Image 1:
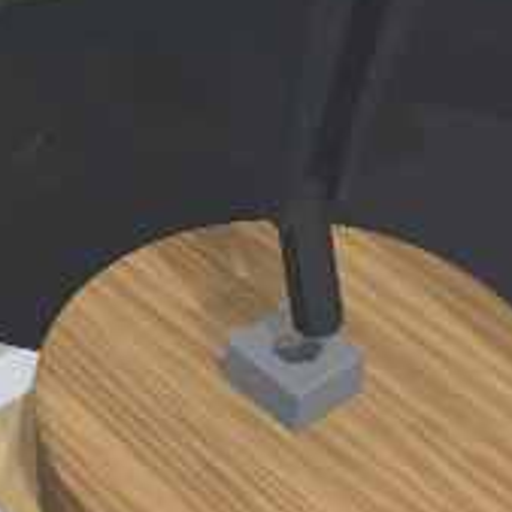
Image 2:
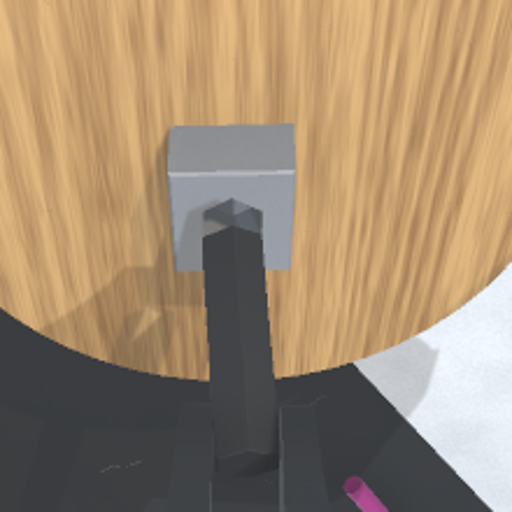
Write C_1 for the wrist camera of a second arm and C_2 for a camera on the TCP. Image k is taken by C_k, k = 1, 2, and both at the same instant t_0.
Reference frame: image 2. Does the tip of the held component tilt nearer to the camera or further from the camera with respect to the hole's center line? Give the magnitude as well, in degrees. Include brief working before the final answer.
Tip at [231, 244]
30 mm back along its center line: [246, 445]
If it were straight, that would be at [229, 423]
The difference has a component of 26.6 px further from the camera
At about 4.65 px/mm, that's 26.6 / 4.65 = 5.7 mm
Its rear end leans asin(5.7 / 30) = 11° that way, so its tip points nearer to the camera
Final answer: nearer, 11°

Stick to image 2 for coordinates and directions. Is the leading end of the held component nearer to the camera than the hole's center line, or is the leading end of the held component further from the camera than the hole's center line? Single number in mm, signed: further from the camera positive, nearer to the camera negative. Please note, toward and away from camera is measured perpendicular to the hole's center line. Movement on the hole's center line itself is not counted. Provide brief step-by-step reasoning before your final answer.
Image 2: tip at [231, 244], hole at [232, 225]
Image 1: tip at [319, 324], hole at [295, 346]
Let g be the gap along the axis, d the offset away from image 2's camera, and s the offset to the right in image 2
s ≈ 0.0 mm
In image 2 it looks 2.5 mm out along the axis: 0.69 g + 0.73 d = 2.5
In image 1 it looks 3.8 mm across the axis (right is positive): -0.72 d - 0.69 s = 3.8
Solving: g = 9.2 mm, d = -5.3 mm
Final answer: -5.3

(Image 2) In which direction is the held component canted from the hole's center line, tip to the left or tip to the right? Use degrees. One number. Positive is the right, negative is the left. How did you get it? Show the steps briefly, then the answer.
Tip at [231, 244]
30 mm back along its center line: [246, 445]
If it were straight, that would be at [229, 423]
The difference has a component of 17.2 px to the right
At about 8.05 px/mm, that's 17.2 / 8.05 = 2.1 mm
Its rear end leans asin(2.1 / 30) = 4° that way, so its tip points to the left
Final answer: -4

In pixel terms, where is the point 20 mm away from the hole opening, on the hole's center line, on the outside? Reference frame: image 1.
[302, 264]

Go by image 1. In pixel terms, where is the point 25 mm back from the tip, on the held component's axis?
[302, 210]

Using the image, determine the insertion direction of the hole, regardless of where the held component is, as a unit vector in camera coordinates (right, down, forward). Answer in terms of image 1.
[0.03, 0.80, 0.59]

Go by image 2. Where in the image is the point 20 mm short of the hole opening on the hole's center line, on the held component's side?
[231, 330]

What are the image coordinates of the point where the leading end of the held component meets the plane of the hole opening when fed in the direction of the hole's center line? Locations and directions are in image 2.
[231, 197]

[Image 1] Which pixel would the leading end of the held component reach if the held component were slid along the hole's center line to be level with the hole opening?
[315, 361]

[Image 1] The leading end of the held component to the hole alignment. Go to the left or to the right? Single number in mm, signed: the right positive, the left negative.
-3.9

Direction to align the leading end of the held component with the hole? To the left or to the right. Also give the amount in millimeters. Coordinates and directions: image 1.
left, 3.9 mm

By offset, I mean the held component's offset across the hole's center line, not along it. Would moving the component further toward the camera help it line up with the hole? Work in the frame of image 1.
No

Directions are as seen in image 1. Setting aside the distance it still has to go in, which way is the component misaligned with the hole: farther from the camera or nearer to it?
Nearer
